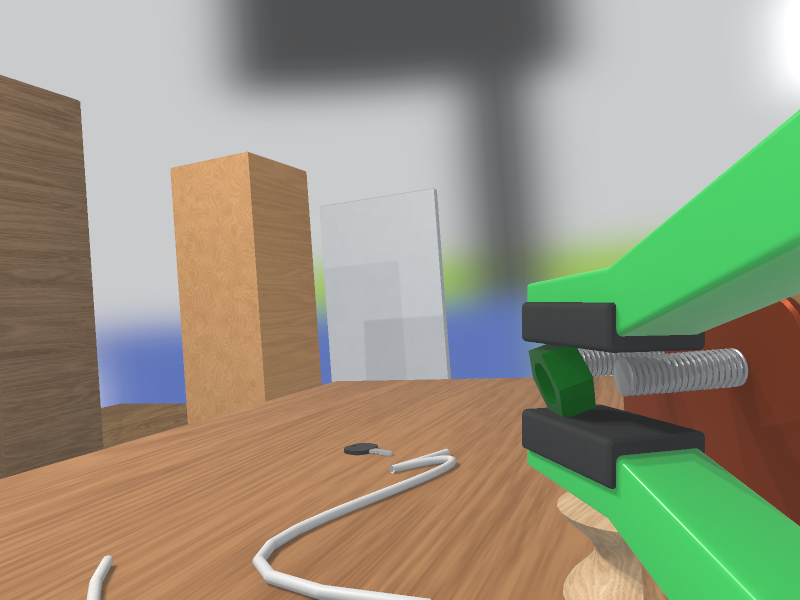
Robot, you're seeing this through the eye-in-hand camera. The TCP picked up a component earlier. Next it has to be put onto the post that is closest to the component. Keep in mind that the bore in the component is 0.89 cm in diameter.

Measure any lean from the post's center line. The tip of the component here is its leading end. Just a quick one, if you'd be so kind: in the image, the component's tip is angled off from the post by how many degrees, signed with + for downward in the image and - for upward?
-15°
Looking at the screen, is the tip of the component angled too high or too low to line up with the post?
Too high
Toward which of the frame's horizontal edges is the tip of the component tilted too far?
Toward the top edge
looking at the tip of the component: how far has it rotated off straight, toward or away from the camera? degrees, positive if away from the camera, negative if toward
-3°
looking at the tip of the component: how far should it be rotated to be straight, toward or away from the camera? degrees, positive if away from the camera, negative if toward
+3°
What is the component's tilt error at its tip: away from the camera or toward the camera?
The tip is off by 3° toward the camera.
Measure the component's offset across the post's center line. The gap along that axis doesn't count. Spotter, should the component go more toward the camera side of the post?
No
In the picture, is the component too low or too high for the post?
It's too high in the picture.
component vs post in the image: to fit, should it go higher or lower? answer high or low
low
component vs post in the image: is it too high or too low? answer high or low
high
